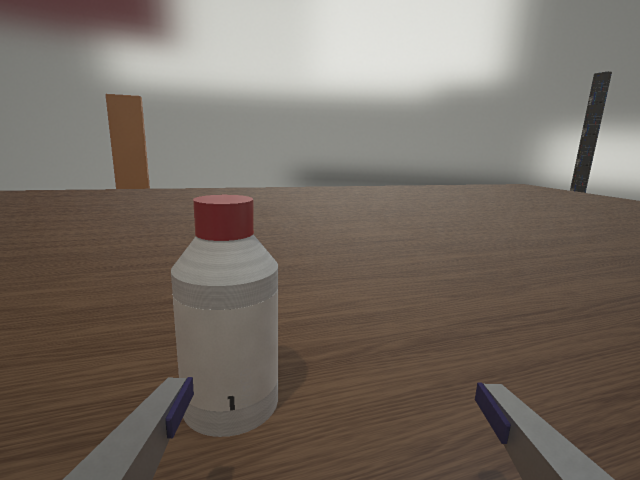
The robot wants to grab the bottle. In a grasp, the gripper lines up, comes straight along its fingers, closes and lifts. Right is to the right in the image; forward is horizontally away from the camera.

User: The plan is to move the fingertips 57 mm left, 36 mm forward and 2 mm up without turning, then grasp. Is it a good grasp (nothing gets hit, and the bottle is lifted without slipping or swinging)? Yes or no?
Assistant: No

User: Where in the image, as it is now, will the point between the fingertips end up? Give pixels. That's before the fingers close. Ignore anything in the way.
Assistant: (210, 330)

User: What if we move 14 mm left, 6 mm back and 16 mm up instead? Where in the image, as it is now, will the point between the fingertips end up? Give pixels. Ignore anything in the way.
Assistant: (297, 359)

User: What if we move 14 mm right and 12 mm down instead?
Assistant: (371, 416)

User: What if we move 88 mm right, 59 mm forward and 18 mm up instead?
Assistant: (503, 287)

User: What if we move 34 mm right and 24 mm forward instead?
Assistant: (411, 353)

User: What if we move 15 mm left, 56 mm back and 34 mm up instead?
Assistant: (281, 418)

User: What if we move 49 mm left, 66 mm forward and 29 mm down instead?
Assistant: (242, 353)
